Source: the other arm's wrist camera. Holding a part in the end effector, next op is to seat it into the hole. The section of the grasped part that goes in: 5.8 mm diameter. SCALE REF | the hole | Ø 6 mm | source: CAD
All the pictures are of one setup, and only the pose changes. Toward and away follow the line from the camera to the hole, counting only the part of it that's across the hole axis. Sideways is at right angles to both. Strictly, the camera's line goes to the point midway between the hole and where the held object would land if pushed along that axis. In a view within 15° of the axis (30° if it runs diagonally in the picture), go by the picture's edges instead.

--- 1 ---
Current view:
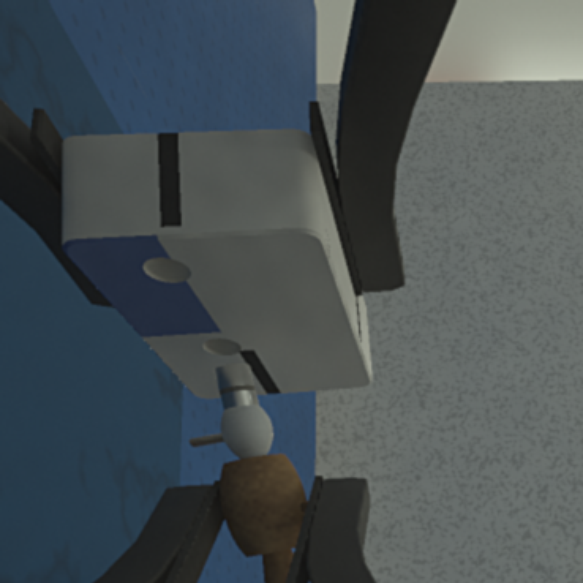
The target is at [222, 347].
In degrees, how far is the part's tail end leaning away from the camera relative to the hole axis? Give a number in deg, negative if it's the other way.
15
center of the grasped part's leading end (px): [231, 367]
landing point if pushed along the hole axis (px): [230, 349]

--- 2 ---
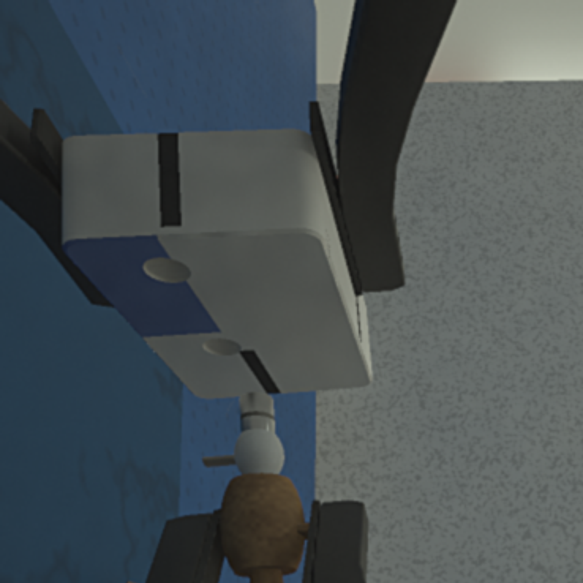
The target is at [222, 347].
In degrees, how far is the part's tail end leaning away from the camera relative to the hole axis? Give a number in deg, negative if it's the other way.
0
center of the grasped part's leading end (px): [256, 398]
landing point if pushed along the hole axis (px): [254, 370]

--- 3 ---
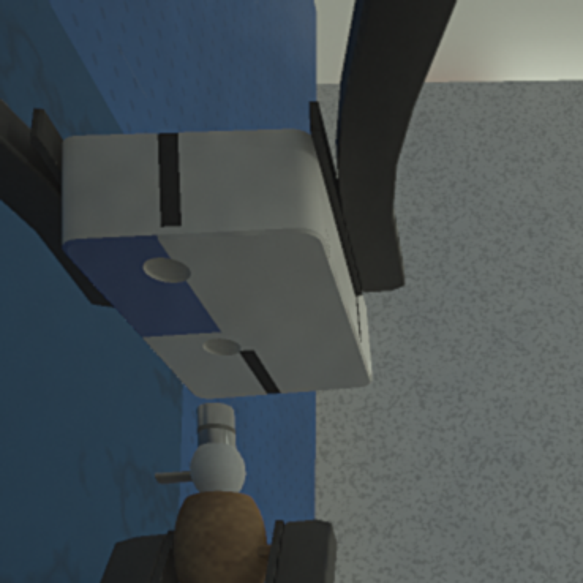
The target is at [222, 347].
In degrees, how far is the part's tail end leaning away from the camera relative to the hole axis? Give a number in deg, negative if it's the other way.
0
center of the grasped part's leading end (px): [215, 409]
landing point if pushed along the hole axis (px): [212, 347]
